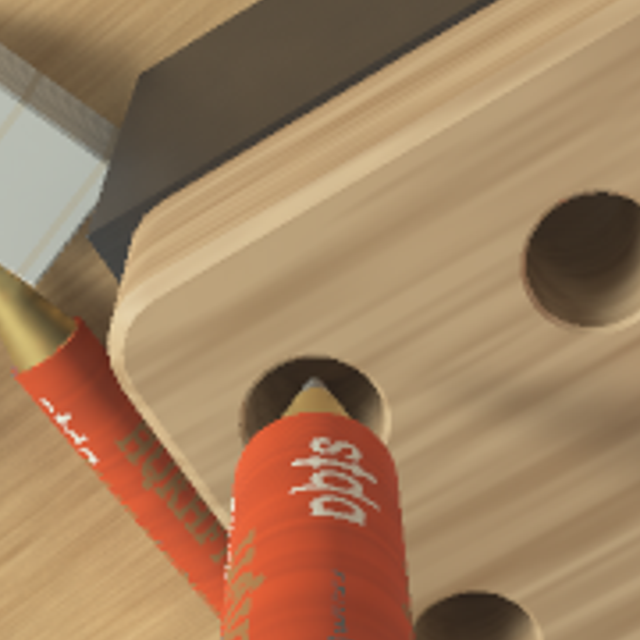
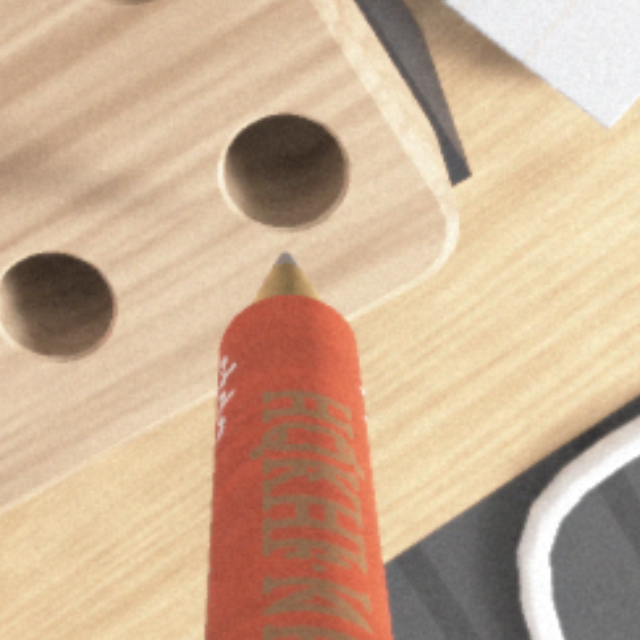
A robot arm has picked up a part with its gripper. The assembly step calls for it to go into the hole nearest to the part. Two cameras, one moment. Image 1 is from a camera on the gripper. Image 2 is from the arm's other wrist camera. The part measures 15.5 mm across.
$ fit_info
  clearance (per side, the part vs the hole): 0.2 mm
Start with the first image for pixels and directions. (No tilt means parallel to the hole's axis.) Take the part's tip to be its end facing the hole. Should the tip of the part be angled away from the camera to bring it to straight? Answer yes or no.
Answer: no
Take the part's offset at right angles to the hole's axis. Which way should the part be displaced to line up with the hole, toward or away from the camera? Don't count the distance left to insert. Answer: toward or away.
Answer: away
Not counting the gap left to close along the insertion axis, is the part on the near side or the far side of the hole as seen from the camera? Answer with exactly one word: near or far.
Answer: near
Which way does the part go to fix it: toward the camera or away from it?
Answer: Away from the camera, 8 mm.
